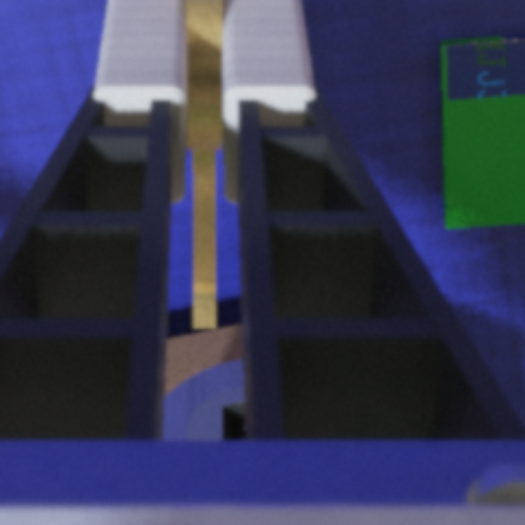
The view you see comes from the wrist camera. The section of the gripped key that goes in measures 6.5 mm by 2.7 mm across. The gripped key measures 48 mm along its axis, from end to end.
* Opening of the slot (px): [234, 422]
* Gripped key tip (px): [204, 322]
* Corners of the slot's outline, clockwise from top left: [222, 405], [244, 401], [246, 439], [222, 444]
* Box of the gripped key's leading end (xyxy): [193, 317, 215, 328]
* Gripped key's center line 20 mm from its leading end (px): [204, 185]
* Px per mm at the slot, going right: 8.0
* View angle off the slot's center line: 50°
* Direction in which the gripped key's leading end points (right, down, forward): [0.00, 0.92, 0.40]
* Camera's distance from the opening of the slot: 17.2 cm
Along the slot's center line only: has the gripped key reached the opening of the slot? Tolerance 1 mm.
No
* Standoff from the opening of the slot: 15 mm
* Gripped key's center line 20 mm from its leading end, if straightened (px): [163, 184]
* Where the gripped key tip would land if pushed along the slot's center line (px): [234, 421]
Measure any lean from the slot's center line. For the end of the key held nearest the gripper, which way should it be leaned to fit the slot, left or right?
left
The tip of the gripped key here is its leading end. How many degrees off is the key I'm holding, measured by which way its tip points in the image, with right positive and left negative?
-13°
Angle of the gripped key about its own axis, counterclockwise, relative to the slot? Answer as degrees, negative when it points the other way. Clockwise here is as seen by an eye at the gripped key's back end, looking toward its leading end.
0
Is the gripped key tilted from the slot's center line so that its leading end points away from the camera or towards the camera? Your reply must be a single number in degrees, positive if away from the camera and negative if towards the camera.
6
